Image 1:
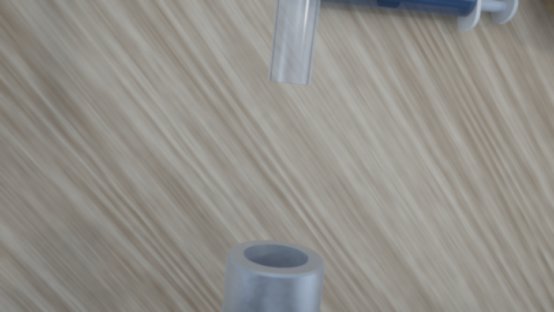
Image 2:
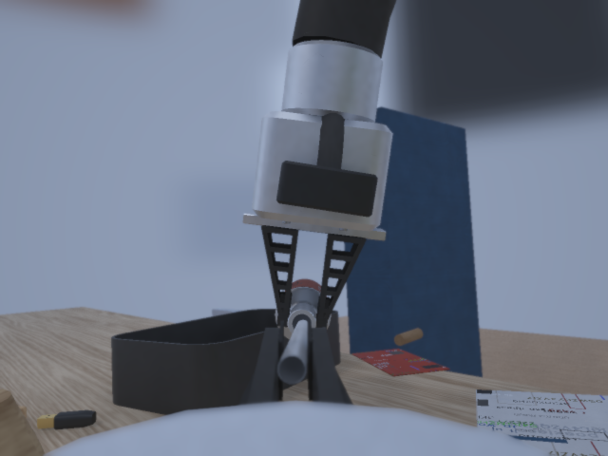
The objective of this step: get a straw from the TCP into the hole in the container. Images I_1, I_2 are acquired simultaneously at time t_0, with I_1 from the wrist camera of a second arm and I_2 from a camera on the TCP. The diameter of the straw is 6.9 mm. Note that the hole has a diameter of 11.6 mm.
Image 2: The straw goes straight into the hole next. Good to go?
No. Tilt the straw's rear end 6° down in the image, pivoting on its tip. Shift the straw 4 mm down in the image. Then guide it straight in.
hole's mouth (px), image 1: (276, 255)
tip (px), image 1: (288, 82)
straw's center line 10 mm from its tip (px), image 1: (296, 18)
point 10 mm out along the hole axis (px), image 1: (281, 199)
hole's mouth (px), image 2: (301, 323)
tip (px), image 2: (303, 326)
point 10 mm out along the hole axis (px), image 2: (301, 326)
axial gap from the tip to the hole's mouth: 30 mm
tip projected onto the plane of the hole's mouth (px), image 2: (303, 317)
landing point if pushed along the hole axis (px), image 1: (271, 262)
